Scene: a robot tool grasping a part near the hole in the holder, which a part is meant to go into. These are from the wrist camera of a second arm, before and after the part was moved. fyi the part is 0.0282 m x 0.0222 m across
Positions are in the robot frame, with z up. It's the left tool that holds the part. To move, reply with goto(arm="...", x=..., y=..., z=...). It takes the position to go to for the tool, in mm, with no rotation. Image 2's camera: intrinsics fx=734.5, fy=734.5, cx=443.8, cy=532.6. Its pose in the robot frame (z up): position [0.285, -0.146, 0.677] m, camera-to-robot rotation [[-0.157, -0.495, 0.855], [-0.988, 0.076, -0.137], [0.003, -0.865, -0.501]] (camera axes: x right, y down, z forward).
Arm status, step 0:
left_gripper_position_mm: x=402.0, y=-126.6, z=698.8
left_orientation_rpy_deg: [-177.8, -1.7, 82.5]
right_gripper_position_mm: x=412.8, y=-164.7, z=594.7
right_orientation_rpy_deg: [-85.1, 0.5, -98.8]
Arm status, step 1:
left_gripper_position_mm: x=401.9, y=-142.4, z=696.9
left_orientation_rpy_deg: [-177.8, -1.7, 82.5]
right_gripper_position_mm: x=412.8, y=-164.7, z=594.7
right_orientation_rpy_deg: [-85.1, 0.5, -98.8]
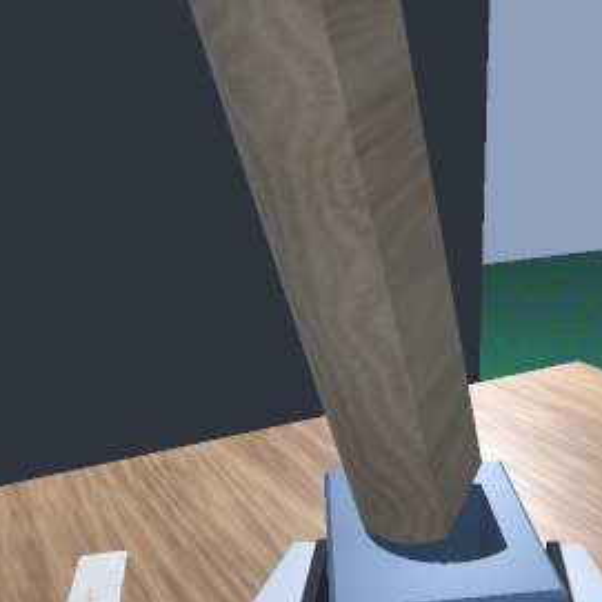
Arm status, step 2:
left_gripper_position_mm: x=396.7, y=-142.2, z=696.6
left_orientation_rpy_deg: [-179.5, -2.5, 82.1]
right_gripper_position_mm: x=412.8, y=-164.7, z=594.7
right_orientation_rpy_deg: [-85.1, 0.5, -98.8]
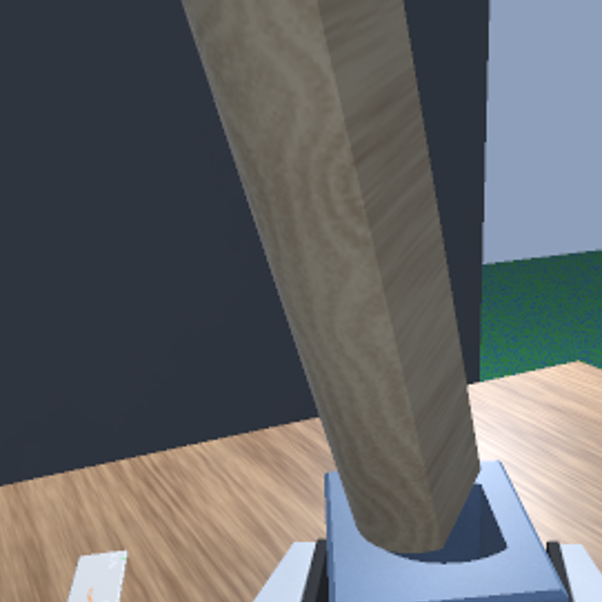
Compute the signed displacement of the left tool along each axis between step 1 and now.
x=-5.2, y=0.2, z=-0.3
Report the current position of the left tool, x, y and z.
x=396.7, y=-142.2, z=696.6
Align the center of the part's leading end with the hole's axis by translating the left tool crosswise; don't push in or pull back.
goto(arm="left", x=396.3, y=-146.1, z=696.6)
